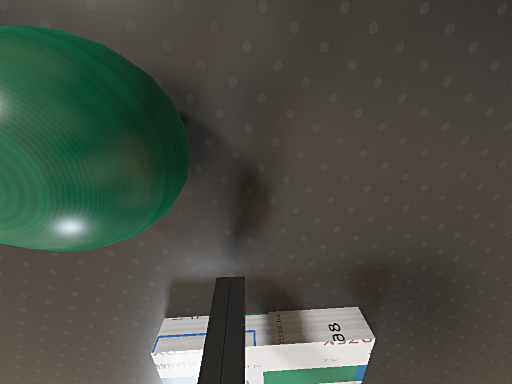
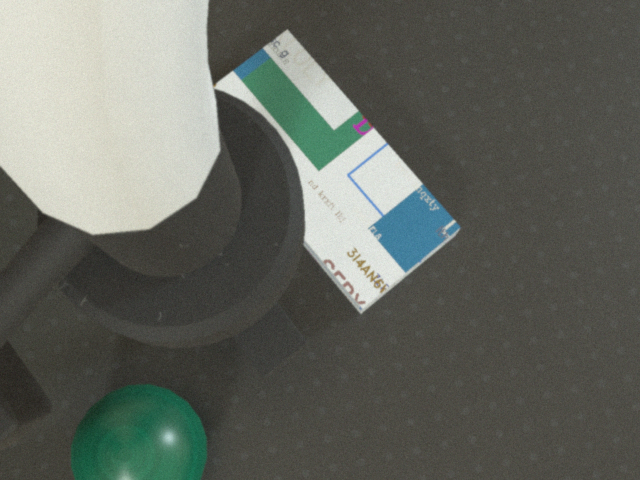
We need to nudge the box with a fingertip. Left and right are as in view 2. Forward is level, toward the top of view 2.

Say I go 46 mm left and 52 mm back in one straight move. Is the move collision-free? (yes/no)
no
